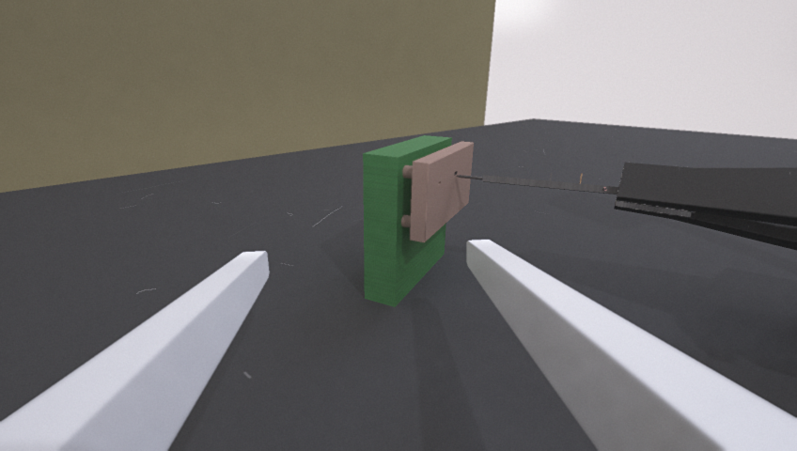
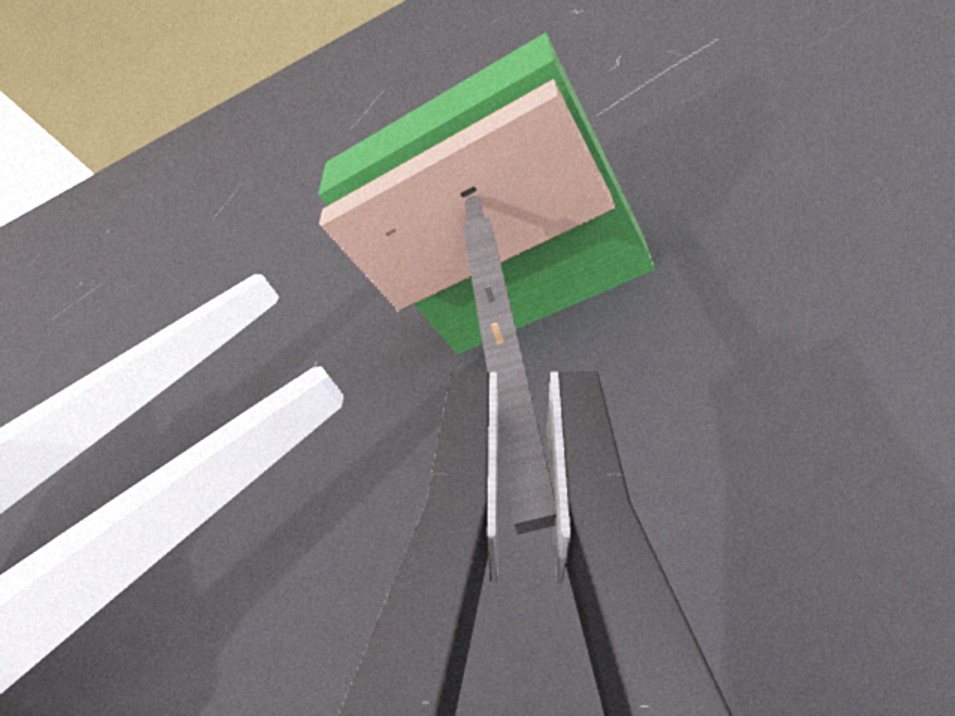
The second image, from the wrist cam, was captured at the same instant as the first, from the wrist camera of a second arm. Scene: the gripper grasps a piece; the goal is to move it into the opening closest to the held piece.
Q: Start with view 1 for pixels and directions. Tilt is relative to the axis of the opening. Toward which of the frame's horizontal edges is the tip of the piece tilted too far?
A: Toward the bottom edge
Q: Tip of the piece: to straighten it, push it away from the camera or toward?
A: Away
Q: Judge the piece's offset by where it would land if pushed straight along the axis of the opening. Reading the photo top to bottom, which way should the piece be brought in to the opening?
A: Toward the top
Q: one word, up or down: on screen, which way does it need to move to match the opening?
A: up
